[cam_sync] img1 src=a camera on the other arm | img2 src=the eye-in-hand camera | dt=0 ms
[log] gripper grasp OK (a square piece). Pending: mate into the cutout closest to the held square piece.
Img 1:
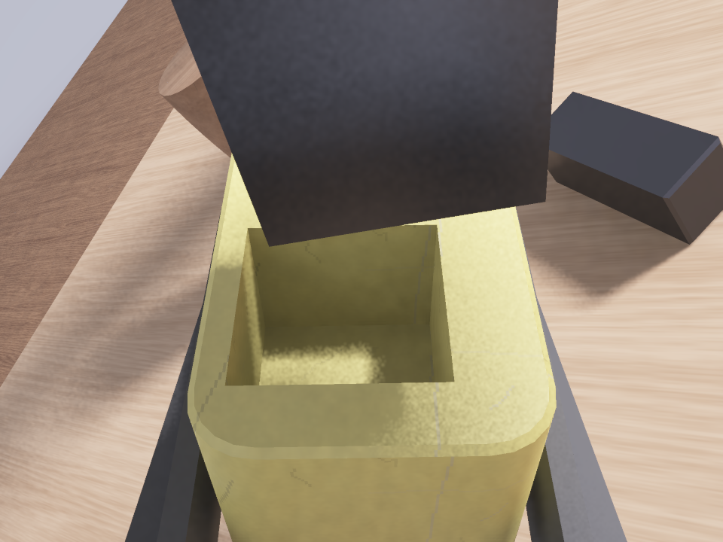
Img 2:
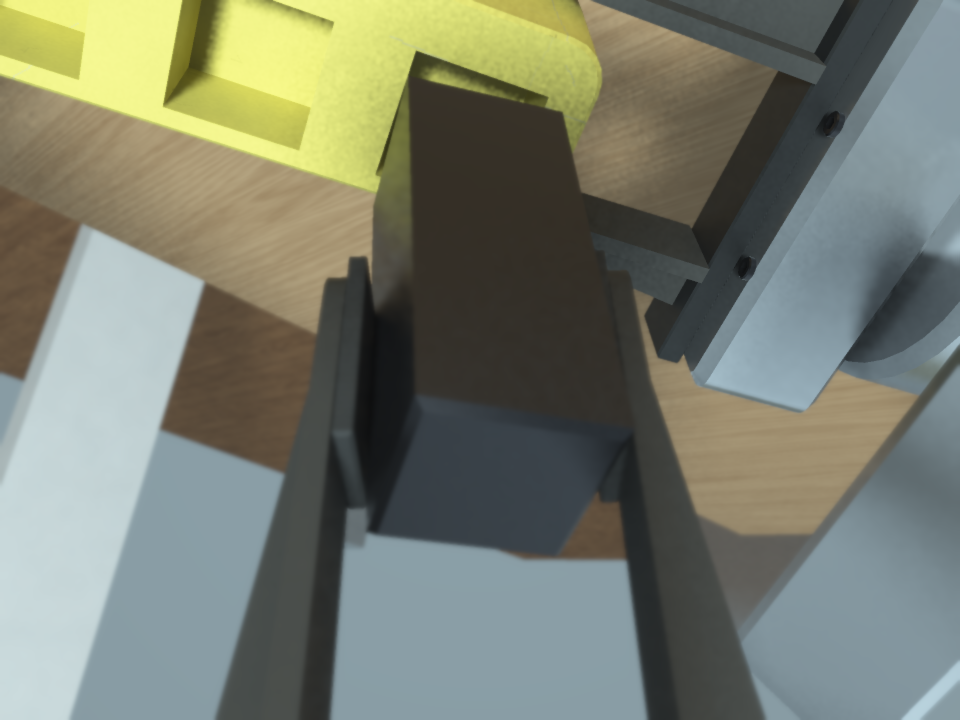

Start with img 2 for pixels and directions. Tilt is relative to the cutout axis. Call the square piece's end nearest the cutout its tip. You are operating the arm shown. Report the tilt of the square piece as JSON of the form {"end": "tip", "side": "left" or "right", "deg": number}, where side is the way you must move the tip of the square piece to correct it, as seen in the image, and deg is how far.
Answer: {"end": "tip", "side": "right", "deg": 3}
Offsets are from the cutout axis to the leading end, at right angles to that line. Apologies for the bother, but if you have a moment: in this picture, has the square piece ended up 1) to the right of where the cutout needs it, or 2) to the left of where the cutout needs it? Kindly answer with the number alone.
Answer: 1
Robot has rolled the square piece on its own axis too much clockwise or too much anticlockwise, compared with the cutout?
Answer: anticlockwise
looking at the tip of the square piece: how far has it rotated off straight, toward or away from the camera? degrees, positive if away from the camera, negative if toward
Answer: -9°
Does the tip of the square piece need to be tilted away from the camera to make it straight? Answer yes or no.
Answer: yes
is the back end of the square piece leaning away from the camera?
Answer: yes
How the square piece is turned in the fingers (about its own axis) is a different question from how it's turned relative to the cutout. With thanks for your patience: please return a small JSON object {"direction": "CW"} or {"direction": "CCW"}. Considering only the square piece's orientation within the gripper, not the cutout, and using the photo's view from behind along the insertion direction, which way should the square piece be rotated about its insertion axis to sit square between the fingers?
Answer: {"direction": "CCW"}
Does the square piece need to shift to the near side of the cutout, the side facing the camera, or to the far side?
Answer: far
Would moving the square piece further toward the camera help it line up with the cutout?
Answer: No
